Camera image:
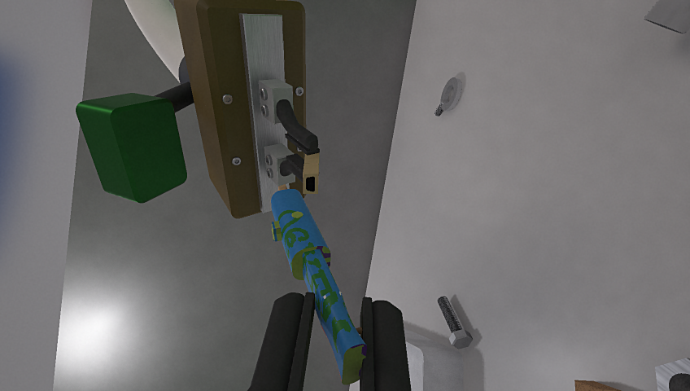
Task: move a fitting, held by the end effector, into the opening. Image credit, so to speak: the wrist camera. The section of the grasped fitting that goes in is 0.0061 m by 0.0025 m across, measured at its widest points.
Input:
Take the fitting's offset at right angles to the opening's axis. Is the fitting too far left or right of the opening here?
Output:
left
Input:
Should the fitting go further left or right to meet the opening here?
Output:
right
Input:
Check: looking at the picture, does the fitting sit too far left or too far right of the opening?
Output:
Too far left
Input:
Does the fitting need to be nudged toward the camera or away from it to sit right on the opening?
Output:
Away from it
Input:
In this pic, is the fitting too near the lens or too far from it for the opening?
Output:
Too near
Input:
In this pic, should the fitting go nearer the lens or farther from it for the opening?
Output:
Farther
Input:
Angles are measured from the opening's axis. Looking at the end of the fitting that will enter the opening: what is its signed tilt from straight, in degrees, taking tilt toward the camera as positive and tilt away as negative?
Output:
-6°
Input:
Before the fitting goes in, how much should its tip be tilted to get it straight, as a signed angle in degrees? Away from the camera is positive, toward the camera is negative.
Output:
-6°
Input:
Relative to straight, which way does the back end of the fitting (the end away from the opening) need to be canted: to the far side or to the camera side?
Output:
Far side
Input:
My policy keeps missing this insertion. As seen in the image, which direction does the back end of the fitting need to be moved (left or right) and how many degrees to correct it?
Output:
Left, 17 degrees
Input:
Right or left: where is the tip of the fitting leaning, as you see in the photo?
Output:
left
